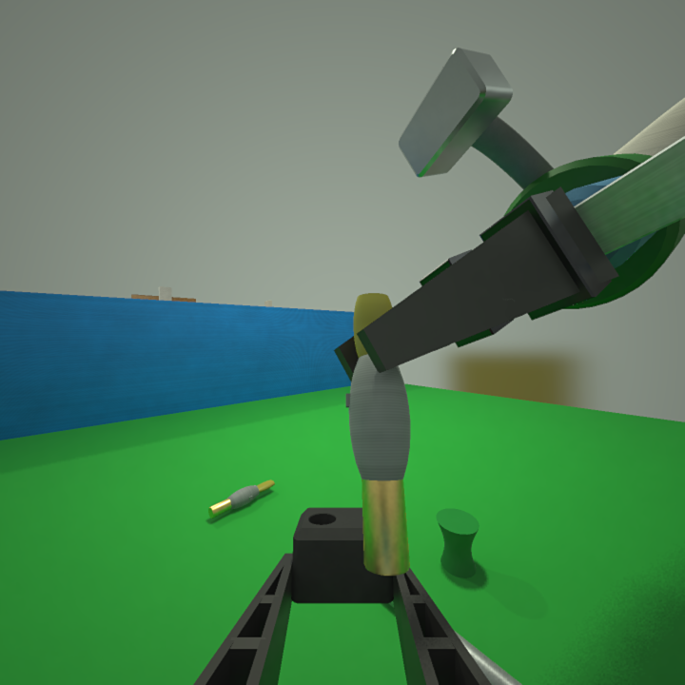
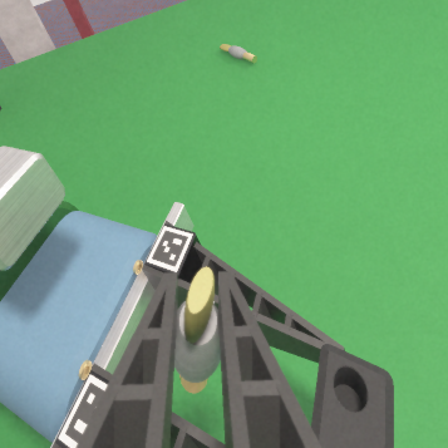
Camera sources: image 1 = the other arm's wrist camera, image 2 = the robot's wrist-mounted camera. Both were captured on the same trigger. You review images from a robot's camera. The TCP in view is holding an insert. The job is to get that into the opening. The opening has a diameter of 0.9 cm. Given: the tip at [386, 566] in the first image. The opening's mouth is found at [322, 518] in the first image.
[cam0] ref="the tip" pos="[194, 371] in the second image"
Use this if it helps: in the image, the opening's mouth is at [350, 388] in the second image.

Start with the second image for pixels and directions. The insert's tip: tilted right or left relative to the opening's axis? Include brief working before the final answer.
Tip at [194, 371]
50 mm back along its center line: [199, 305]
If it were straight, that would be at [164, 288]
The difference has a component of 35.7 px right
At about 4.54 px/mm, that's 35.7 / 4.54 = 7.9 mm
Its tail end leans asin(7.9 / 50) = 9° that way, so its tip points left
Answer: Left
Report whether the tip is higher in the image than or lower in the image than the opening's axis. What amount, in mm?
2.6 mm higher
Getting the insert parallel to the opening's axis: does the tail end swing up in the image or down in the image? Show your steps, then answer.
Tip at [194, 371]
50 mm back along its center line: [199, 305]
If it were straight, that would be at [164, 288]
The difference has a component of 17.1 px down in the image
At about 5.55 px/mm, that's 17.1 / 5.55 = 3.1 mm
Its tail end leans asin(3.1 / 50) = 4° that way, so its tip points up in the image
Answer: Up
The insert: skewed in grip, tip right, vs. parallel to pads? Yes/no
No
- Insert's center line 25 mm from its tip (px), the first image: [379, 428]
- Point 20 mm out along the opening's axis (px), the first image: [323, 454]
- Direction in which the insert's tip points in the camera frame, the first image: [0.01, 0.93, -0.36]
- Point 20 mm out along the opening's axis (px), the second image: [356, 361]
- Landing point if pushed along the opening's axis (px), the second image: [197, 381]
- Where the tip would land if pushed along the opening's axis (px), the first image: [388, 615]
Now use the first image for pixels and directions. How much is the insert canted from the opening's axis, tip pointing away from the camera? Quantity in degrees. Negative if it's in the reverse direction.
-10
